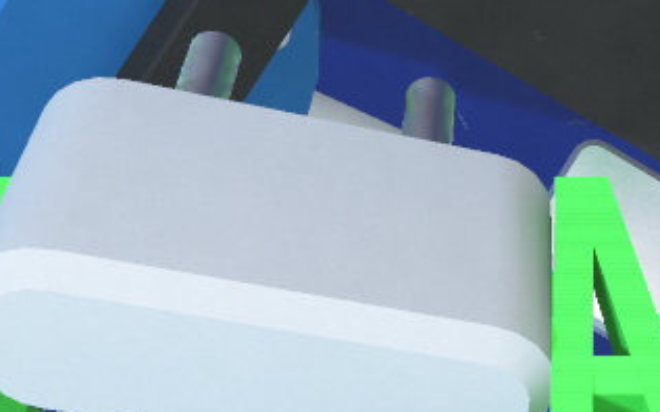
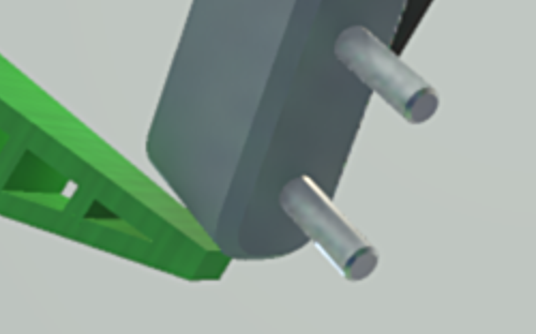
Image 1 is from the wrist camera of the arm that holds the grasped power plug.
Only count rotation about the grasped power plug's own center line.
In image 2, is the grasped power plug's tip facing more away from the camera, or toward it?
toward
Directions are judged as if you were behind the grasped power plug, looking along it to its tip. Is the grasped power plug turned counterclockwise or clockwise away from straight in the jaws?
clockwise
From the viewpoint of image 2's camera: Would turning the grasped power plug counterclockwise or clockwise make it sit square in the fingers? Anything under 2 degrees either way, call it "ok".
clockwise
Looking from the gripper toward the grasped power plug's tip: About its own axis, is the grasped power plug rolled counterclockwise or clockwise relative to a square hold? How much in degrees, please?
16 degrees clockwise
